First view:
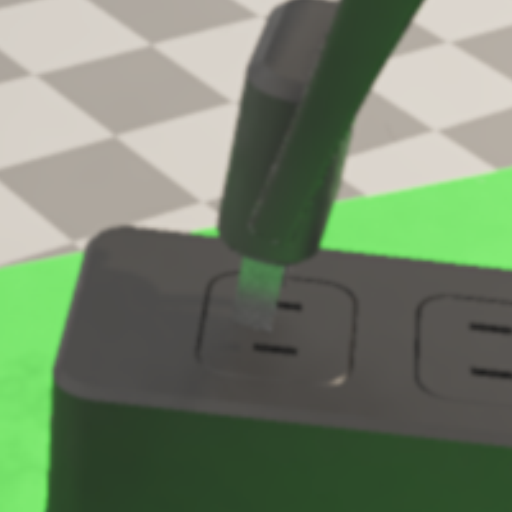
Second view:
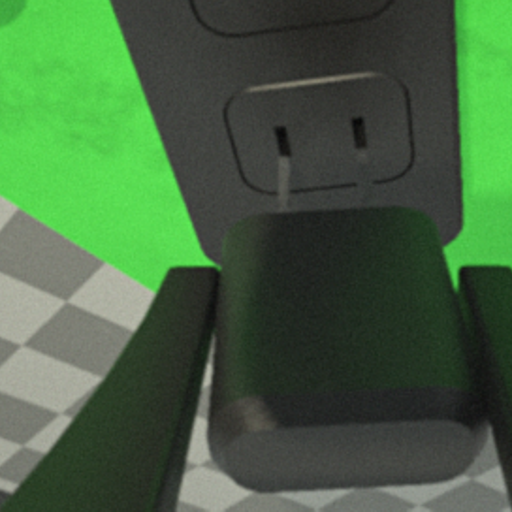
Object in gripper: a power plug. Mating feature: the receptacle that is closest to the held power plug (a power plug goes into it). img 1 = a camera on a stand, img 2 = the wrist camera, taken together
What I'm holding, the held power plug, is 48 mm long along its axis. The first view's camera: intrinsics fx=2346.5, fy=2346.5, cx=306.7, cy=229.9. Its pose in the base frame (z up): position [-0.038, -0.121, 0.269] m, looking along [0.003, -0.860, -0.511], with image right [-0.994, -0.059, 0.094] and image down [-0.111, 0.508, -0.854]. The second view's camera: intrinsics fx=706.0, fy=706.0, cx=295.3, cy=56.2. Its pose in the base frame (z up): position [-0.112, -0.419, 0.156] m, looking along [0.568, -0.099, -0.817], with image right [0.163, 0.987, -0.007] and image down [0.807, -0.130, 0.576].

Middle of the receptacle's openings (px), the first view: (278, 326)
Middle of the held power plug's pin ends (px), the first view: (259, 303)
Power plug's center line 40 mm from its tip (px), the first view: (304, 84)
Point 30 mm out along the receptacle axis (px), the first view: (295, 160)
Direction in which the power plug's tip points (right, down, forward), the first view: [-0.18, 0.82, 0.55]
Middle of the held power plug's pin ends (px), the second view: (323, 168)
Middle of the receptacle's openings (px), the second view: (321, 137)
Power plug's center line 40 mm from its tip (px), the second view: (344, 390)
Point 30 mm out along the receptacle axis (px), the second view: (326, 291)
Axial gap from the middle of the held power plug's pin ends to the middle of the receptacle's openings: 3.9 mm
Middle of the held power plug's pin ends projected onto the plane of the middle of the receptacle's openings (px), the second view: (322, 152)
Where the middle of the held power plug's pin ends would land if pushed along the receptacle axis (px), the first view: (256, 323)
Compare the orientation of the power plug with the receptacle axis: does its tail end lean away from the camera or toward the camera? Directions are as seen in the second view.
Toward
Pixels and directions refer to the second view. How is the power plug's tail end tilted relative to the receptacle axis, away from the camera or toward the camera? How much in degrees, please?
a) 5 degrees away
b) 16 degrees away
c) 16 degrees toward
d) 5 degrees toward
d
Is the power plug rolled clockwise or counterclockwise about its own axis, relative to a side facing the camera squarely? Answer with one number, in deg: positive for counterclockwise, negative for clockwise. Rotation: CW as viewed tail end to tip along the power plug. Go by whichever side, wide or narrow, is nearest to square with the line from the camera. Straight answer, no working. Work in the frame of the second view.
-3
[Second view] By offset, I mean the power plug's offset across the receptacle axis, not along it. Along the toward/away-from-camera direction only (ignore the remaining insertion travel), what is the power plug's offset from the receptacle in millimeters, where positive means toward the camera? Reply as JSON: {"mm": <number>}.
{"mm": -3.4}
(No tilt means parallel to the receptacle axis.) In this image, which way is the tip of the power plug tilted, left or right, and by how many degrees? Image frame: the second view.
Left, 2 degrees
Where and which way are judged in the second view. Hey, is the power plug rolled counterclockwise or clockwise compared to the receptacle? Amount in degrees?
Clockwise, 7 degrees
